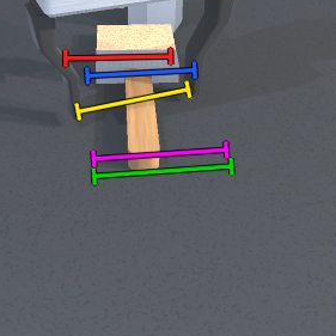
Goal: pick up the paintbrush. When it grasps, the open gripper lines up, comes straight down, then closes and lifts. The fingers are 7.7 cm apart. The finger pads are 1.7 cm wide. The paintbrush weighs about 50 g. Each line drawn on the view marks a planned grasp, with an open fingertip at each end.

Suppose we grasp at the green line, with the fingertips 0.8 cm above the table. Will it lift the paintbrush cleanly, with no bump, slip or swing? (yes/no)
no
